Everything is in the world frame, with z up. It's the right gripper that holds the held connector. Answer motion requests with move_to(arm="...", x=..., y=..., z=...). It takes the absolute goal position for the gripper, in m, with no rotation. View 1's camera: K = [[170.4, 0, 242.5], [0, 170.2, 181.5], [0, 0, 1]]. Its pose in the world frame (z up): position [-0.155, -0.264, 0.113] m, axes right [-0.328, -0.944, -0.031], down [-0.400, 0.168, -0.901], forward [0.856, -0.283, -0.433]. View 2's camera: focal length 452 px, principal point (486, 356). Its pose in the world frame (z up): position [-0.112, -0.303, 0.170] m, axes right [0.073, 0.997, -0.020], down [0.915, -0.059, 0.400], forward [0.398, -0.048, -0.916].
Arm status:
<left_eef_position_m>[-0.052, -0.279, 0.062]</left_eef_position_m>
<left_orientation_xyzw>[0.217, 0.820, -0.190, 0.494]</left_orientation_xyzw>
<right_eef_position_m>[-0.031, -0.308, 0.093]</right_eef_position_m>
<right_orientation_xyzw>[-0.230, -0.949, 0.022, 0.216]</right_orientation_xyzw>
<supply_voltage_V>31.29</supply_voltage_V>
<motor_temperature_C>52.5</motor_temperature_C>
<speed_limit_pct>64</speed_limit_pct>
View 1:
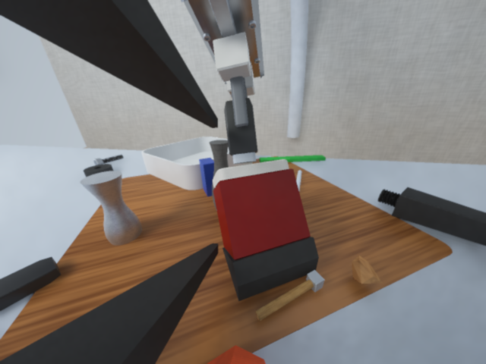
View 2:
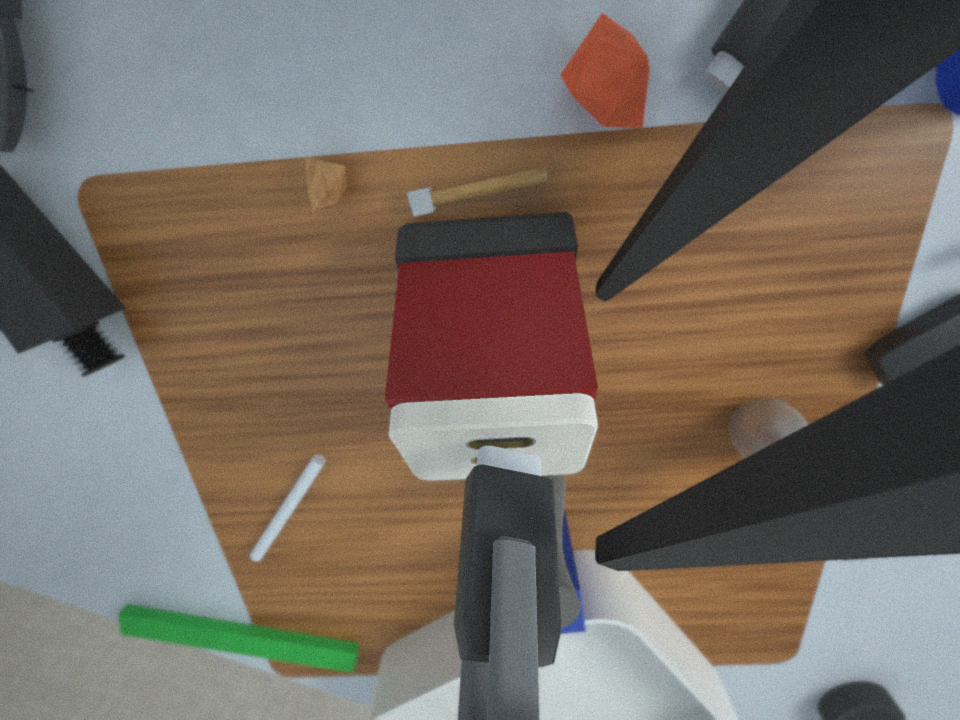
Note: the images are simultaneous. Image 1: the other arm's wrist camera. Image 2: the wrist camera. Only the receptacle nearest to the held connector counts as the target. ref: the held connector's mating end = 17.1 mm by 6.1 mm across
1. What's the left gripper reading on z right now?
0.062 m
